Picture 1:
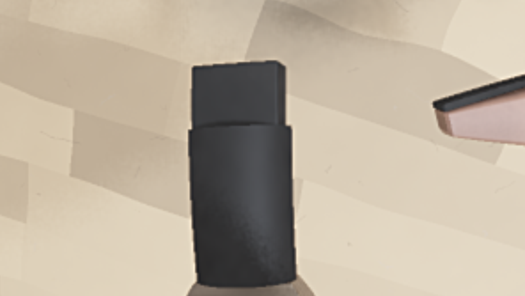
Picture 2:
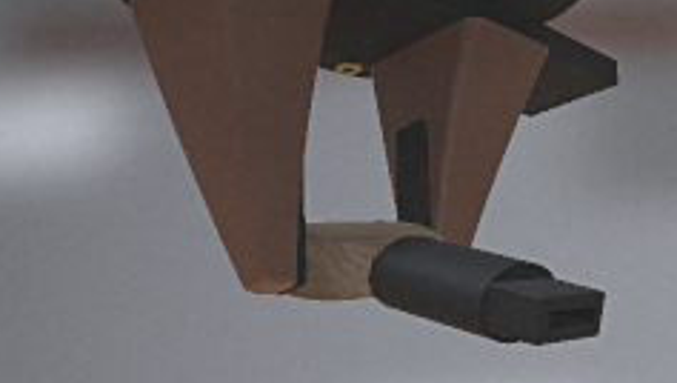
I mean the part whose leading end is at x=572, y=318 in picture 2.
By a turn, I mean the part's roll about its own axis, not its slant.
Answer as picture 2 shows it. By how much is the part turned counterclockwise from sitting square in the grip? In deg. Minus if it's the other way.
6
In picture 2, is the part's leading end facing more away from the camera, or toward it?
toward
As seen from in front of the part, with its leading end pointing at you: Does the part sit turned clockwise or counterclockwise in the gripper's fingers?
counterclockwise
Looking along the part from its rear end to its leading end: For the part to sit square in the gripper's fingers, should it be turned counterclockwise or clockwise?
counterclockwise
